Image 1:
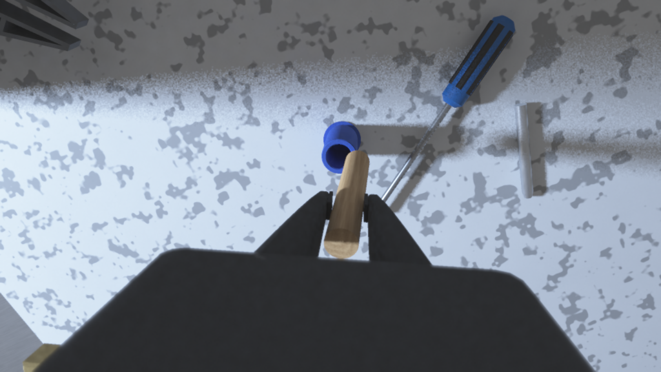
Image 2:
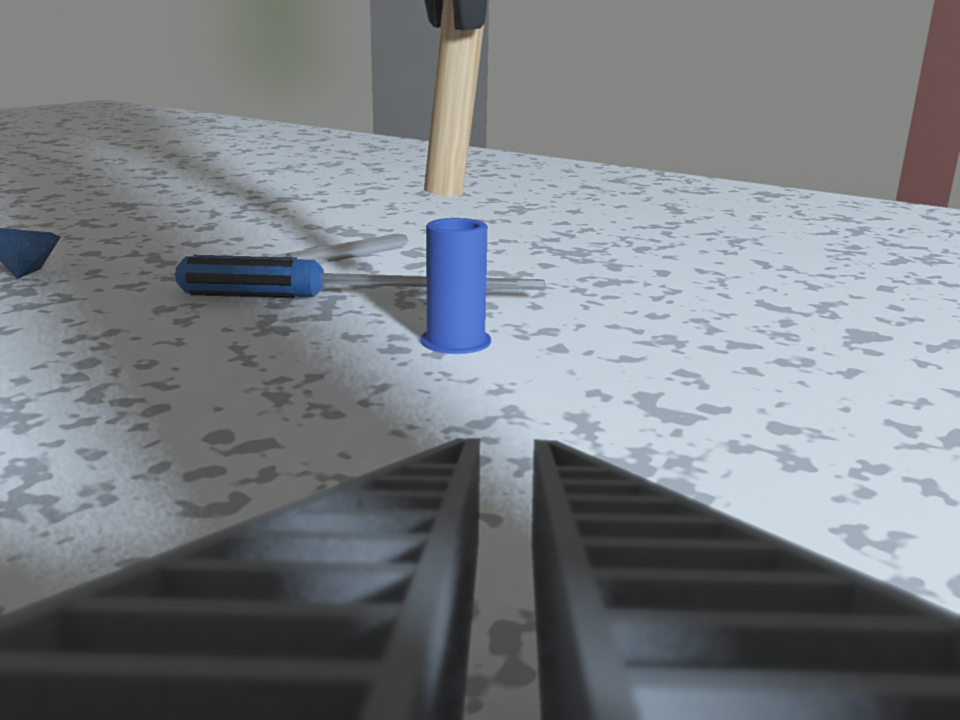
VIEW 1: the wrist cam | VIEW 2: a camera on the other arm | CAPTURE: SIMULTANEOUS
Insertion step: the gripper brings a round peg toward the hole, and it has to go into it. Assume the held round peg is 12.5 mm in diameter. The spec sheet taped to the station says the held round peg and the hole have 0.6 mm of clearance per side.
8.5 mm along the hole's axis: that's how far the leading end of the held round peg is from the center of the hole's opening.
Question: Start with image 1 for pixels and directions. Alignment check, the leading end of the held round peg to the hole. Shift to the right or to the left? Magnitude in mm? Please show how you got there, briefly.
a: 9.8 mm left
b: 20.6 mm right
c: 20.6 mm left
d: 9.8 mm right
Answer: Tip at [357, 161], hole at [339, 156]
Gap along the axis ≈ 8.5 mm
Pushed straight in, it lands at [357, 157]
Its miss has a component of 18.4 px to the right
Scale that way ≈ 1.87 px/mm
Offset = 18.4 / 1.87 = 9.8 mm
Answer: a
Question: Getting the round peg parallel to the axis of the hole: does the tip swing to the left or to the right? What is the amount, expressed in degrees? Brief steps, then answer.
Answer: Tip at [357, 161]
50 mm back along its center line: [348, 206]
If it were straight, that would be at [356, 196]
The difference has a component of 7.0 px to the left
At about 2.44 px/mm, that's 7.0 / 2.44 = 2.9 mm
Its tail end leans asin(2.9 / 50) = 3° that way, so its tip points to the right
Answer: Left, 3°
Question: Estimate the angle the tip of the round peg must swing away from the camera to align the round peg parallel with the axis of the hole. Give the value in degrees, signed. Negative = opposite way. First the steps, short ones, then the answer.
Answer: If it were straight, the round peg would be seen about 16° from end-on
It's seen about 22° from end-on
Its tail end leans 22 - 16 = 6° further from the camera, so its tip points nearer to the camera
Answer: 6
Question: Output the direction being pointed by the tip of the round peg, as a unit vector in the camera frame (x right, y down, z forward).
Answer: [0.13, -0.42, 0.90]
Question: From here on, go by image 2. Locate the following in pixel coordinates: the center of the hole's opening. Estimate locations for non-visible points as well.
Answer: [456, 224]
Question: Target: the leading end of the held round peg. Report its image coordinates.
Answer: [443, 191]
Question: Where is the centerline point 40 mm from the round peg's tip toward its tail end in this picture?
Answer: [458, 60]
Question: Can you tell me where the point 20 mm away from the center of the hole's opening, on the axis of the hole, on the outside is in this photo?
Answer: [457, 159]
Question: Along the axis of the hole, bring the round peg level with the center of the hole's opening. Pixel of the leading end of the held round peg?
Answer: [443, 217]
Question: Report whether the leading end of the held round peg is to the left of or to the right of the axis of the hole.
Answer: Left
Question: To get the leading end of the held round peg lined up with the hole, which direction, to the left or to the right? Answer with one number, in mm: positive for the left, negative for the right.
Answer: -4.4
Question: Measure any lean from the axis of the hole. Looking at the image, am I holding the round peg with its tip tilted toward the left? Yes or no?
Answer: Yes
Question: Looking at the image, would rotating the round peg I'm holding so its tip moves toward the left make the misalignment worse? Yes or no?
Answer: Yes
